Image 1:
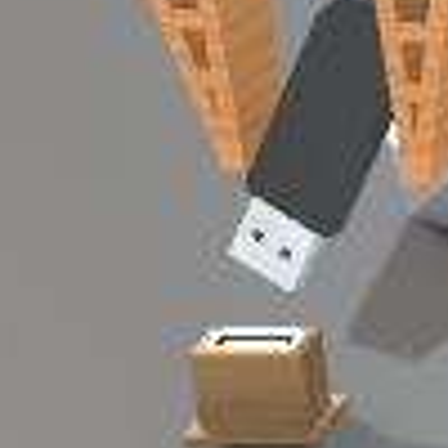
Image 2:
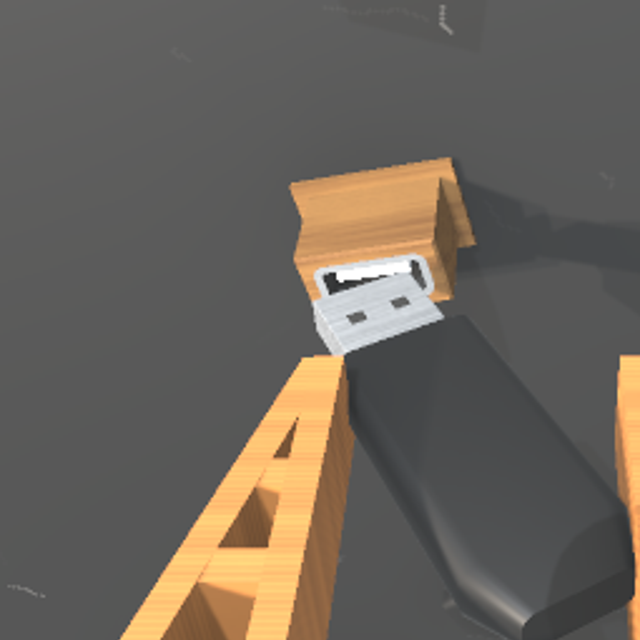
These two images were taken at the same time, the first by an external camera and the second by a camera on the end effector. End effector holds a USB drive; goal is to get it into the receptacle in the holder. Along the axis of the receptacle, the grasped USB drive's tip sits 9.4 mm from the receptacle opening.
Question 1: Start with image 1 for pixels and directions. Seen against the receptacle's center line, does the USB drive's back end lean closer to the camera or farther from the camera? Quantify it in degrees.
closer, 11°
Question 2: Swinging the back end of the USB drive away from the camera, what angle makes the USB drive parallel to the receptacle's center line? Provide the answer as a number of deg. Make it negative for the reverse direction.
11
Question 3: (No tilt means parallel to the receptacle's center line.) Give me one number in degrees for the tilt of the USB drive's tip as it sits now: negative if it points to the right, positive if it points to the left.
+27°
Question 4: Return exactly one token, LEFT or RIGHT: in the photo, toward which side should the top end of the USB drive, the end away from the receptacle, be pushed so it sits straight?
LEFT
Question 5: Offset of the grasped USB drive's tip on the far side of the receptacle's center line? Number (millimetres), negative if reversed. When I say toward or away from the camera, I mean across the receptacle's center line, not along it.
5
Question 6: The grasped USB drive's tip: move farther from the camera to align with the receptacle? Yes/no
no
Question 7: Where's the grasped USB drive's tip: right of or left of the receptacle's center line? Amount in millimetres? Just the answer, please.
right, 3 mm
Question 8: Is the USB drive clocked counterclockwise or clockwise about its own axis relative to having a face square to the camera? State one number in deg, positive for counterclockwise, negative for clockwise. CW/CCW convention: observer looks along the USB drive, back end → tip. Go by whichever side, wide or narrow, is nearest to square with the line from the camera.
-18
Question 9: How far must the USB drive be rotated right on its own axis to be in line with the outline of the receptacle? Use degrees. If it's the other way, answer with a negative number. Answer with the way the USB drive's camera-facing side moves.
11
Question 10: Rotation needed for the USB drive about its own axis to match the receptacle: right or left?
right
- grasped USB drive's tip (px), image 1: (265, 269)
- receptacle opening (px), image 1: (254, 340)
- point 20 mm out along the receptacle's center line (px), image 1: (238, 222)
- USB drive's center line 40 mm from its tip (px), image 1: (358, 60)
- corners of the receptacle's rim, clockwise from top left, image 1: (221, 333), (298, 333), (288, 347), (210, 347)
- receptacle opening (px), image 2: (374, 281)
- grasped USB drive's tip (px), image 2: (362, 299)
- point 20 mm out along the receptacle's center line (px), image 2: (356, 400)
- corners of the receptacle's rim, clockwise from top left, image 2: (320, 274), (417, 259), (427, 288), (333, 303)
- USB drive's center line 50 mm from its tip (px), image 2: (581, 609)
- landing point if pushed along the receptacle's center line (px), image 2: (370, 247)
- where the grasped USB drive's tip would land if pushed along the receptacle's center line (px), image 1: (273, 324)
